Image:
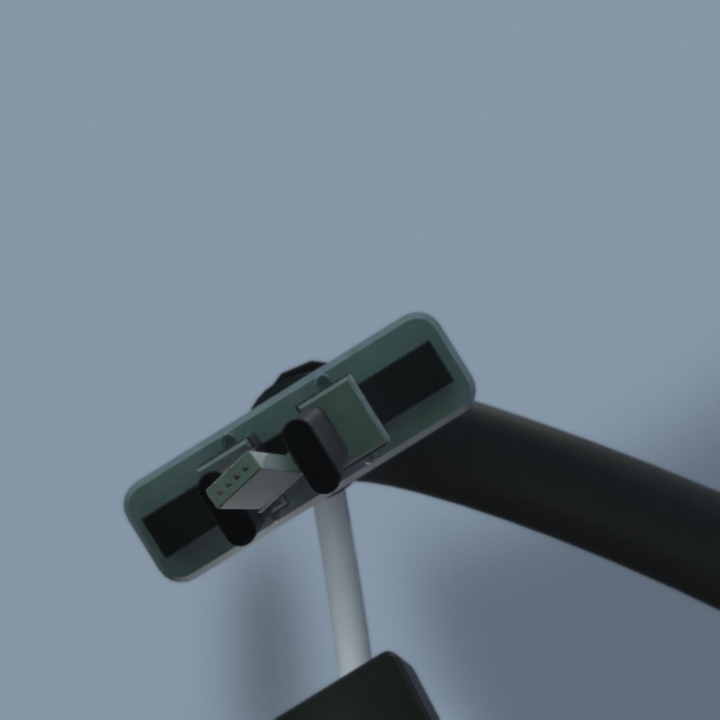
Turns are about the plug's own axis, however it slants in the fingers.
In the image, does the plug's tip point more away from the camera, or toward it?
Toward
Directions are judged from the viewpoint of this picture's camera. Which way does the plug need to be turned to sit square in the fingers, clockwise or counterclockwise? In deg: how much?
Clockwise, 8 degrees
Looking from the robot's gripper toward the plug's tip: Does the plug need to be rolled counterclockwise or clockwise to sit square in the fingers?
Counterclockwise
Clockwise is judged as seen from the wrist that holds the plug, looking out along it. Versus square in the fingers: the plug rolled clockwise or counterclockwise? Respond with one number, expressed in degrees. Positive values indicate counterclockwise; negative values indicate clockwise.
-8
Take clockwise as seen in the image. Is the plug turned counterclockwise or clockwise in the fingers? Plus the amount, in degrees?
Counterclockwise, 8 degrees
